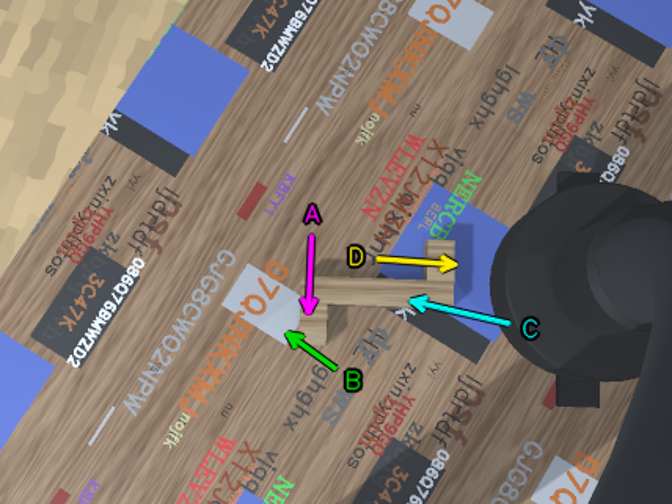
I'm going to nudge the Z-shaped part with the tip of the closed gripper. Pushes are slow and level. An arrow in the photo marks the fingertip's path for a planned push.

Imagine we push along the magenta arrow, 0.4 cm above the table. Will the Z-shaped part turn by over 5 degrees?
Yes.
